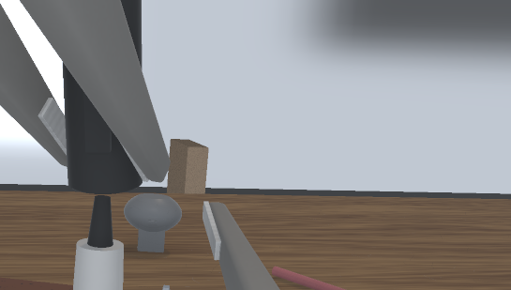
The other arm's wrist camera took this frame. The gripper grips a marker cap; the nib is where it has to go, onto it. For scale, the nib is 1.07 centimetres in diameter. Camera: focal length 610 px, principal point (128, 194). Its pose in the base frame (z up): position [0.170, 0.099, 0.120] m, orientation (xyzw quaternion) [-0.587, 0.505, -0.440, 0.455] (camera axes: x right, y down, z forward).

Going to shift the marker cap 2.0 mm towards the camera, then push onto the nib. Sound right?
No. That move goes the wrong way. Swing the marker cap's tail end 4° right and 7° away from the camera, pivoting on its lower end. Move the marker cap 2.0 mm away from the camera. Then slide it straight on.
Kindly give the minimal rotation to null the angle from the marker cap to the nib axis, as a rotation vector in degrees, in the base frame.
[3, 7, 0]
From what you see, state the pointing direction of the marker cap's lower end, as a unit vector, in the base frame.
[0.12, -0.06, -0.99]
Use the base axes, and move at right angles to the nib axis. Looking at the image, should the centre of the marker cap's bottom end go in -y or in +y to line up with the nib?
+y
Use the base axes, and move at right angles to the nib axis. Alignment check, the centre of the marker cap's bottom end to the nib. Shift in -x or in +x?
+x
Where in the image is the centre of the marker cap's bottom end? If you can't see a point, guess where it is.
(105, 183)
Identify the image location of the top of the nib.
(102, 196)
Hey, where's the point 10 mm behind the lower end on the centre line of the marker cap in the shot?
(104, 133)
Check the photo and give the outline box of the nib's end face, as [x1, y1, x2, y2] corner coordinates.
[94, 195, 110, 198]
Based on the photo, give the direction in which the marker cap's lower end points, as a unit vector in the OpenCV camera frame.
[0.01, 0.95, 0.31]
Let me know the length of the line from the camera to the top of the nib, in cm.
12.3 cm
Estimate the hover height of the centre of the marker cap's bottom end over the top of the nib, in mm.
3.2 mm
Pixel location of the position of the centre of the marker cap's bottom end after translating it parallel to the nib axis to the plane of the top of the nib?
(104, 199)
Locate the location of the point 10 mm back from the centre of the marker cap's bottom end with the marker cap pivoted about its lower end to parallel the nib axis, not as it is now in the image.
(107, 132)
